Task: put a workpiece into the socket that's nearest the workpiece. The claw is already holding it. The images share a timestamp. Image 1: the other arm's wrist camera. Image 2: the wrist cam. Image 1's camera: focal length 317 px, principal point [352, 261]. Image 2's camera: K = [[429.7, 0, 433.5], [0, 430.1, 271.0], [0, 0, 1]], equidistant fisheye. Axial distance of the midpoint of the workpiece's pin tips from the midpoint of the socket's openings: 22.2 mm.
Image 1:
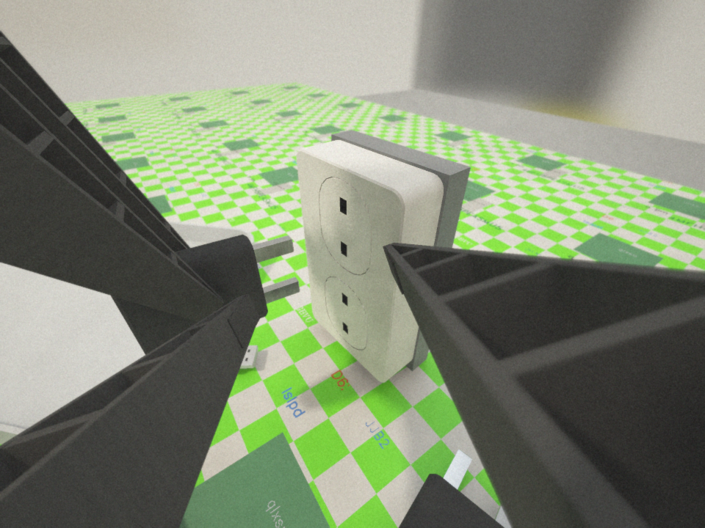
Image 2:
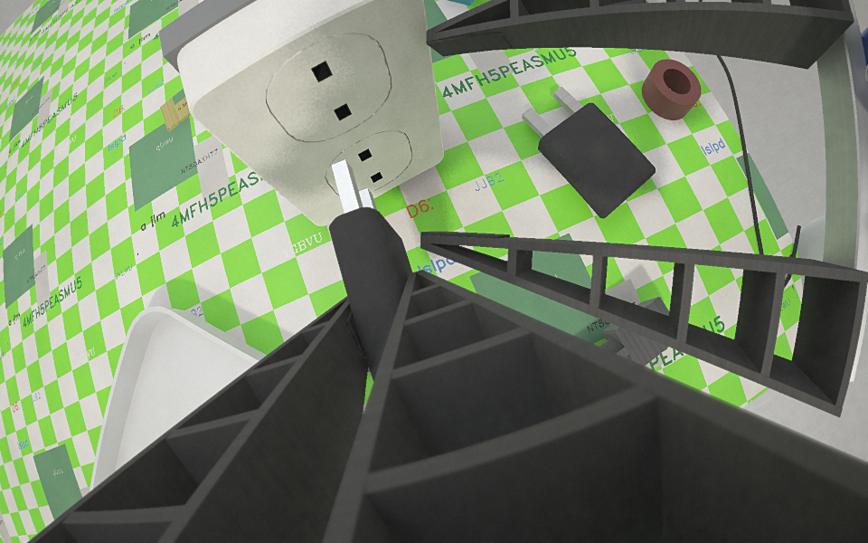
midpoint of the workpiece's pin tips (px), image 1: [295, 264]
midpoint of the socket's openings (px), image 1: [343, 228]
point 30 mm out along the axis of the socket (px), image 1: [284, 254]
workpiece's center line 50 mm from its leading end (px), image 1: [171, 304]
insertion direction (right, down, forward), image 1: [0.76, -0.39, 0.52]
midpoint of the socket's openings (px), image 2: [333, 93]
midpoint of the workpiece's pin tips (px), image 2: [353, 179]
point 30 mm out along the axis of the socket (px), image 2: [376, 171]
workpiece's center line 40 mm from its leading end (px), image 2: [392, 308]
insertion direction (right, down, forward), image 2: [-0.48, -0.86, 0.20]
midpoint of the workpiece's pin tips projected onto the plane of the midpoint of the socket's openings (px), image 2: [325, 126]
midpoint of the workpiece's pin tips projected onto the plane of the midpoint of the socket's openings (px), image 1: [334, 246]

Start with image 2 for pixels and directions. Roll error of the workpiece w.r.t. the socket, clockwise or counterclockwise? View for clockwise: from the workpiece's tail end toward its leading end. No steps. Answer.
counterclockwise

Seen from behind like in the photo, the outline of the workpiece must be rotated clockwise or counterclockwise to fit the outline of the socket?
clockwise

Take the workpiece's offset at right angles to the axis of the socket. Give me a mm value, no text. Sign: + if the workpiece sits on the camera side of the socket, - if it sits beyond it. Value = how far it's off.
-13

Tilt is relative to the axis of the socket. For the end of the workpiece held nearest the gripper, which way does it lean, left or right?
left

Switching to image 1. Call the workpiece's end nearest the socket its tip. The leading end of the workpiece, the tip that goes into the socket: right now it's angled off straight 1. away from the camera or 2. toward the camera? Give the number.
2
